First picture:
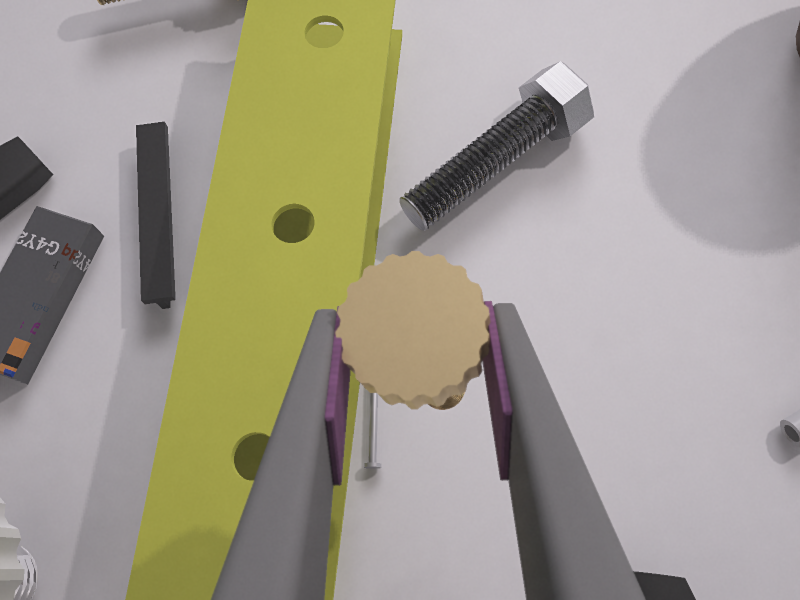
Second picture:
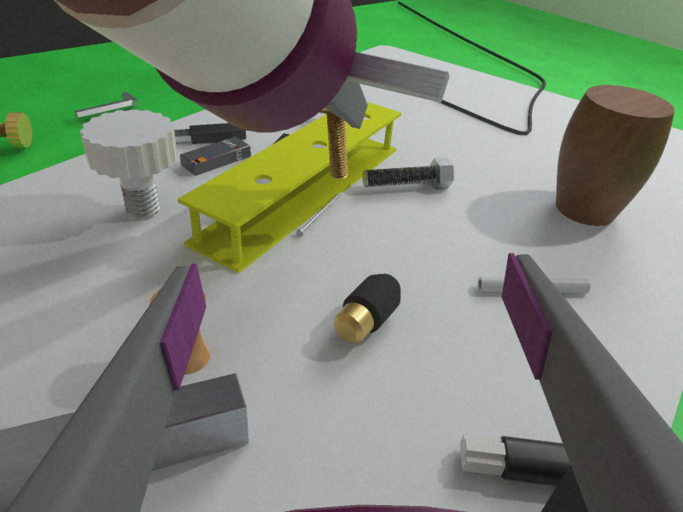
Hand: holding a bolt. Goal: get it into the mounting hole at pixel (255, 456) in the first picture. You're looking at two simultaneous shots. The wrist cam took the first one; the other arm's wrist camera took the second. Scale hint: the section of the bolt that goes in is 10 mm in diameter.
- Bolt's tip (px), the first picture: (442, 387)
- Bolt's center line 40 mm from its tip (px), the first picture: (418, 338)
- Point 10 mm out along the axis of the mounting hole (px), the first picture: (245, 449)
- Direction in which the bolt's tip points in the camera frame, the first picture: [0.15, 0.31, 0.94]
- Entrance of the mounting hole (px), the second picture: (262, 179)
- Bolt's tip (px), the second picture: (339, 175)
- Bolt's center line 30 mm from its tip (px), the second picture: (336, 123)
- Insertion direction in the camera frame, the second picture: [-0.07, 0.79, 0.61]
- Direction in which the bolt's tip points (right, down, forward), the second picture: [0.05, 0.81, 0.58]
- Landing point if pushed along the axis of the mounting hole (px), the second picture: (338, 189)
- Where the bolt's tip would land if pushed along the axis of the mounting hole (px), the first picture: (441, 396)

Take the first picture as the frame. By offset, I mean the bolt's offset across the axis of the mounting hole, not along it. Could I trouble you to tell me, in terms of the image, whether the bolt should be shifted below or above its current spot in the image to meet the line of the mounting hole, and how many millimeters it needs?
Below, 13.0 mm

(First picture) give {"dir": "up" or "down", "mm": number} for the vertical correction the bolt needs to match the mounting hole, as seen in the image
{"dir": "down", "mm": 13.0}

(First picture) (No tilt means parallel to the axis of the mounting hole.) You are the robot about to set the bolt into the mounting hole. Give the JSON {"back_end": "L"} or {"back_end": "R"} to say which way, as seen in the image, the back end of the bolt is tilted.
{"back_end": "L"}

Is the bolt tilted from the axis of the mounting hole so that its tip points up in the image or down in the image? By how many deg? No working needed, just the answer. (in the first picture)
Up, 1°

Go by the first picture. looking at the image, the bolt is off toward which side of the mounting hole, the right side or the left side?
the right side

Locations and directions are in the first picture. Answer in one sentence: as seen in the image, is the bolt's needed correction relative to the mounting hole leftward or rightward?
Its needed correction is leftward.
